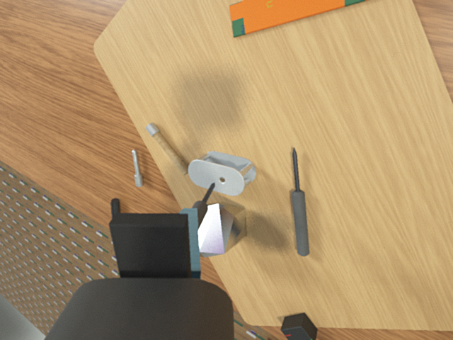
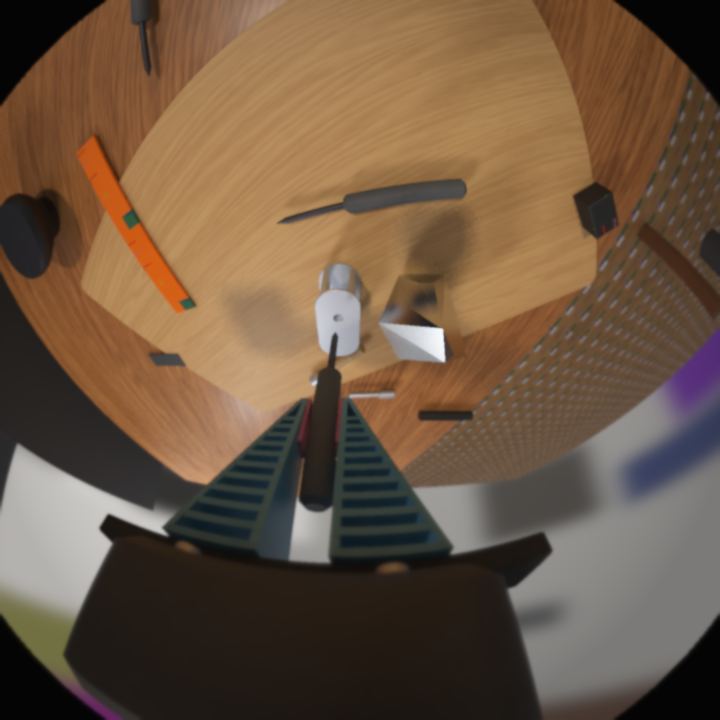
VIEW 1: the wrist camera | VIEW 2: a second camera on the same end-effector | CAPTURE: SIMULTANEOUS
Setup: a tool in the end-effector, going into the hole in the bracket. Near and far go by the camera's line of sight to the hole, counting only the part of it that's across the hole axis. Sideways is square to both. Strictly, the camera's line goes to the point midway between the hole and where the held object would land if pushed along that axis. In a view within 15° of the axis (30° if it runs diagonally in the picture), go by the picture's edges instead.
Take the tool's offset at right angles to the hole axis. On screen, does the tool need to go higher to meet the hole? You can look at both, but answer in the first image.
No

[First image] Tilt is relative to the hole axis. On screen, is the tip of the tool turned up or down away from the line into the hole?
up

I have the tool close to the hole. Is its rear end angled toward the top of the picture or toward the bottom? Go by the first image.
Bottom

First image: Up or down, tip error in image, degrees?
Up 11.2°

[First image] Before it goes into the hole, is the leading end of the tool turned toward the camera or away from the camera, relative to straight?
away

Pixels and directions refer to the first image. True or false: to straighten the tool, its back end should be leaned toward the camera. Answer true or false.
false

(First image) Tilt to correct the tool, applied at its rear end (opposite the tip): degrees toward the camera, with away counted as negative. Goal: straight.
-11.7°
